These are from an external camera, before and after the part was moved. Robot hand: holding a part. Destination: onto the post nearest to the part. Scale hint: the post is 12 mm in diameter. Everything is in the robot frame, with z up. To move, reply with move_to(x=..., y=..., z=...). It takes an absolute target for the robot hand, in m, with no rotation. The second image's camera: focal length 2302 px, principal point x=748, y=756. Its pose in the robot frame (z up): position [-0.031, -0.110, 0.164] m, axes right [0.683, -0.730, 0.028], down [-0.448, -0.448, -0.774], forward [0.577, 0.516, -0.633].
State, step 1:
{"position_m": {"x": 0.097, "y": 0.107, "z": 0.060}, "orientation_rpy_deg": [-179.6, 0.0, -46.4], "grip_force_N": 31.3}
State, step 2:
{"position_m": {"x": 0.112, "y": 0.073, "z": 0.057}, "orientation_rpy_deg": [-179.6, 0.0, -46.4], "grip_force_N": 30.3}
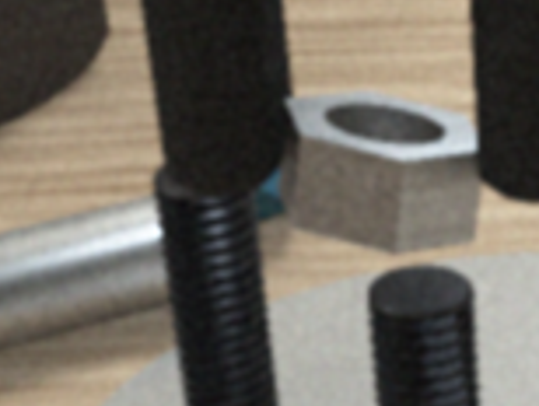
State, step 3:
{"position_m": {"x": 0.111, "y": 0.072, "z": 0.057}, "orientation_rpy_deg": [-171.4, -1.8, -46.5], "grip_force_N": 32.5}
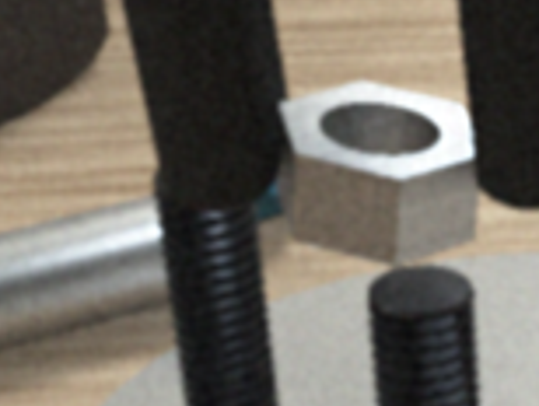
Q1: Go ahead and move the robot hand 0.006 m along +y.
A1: move_to(x=0.111, y=0.078, z=0.057)

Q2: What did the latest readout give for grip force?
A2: 32.5 N
